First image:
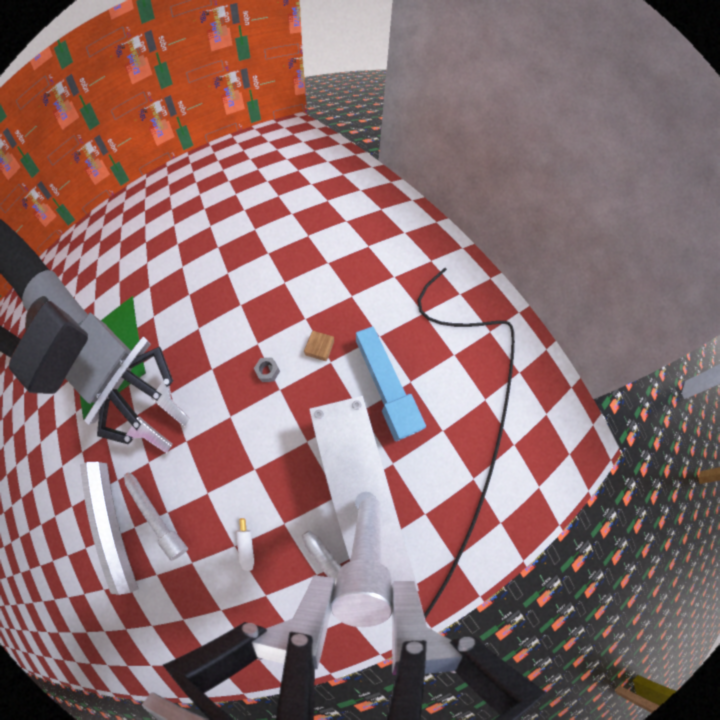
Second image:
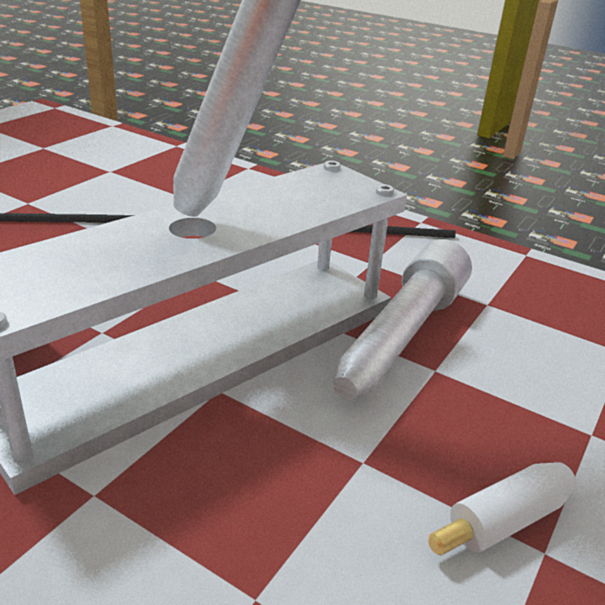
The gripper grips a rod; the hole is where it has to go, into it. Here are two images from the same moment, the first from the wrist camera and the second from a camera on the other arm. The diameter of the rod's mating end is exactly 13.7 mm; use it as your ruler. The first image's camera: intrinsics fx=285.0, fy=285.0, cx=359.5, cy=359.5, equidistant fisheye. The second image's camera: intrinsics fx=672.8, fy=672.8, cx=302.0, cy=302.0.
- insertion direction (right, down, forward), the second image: [-0.06, 0.84, 0.54]
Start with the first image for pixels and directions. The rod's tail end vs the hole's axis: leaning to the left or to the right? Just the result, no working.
left
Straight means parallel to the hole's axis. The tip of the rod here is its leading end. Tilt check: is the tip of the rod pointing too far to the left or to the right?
right
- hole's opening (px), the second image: (192, 227)
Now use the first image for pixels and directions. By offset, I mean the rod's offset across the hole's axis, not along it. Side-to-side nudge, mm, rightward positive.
-3.0 mm
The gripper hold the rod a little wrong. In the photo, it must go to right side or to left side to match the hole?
Left side
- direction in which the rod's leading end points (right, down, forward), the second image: [-0.42, 0.80, 0.43]
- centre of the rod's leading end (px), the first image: (371, 501)
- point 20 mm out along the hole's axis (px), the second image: (190, 164)
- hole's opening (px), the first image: (365, 502)
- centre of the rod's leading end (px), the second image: (186, 209)
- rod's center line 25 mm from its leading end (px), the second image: (217, 133)
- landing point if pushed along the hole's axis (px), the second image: (186, 223)
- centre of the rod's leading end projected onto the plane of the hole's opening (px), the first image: (370, 500)
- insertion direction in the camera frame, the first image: [-0.03, 0.37, 0.93]
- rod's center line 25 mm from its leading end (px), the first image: (369, 522)
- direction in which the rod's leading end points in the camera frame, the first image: [0.07, 0.01, 1.00]
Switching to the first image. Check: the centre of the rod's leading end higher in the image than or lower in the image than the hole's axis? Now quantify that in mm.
higher, 0.8 mm
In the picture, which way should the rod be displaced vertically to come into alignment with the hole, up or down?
Down
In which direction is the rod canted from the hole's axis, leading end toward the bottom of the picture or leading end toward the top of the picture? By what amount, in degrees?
up, 21.1°
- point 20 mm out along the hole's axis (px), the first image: (367, 506)
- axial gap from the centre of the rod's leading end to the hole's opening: 4.7 mm
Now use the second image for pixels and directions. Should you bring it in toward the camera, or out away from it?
In toward the camera
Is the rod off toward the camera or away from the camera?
away from the camera
